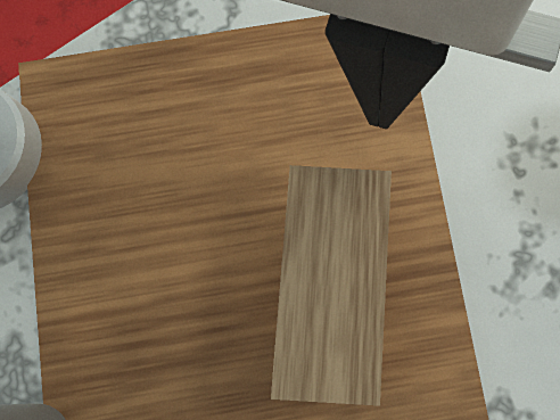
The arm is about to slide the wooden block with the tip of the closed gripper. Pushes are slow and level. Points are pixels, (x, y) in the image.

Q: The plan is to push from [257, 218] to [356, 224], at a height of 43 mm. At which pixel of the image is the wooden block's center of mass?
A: [335, 287]

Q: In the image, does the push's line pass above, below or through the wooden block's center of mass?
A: Above it

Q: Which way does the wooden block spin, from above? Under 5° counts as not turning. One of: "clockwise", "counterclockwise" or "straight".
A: clockwise
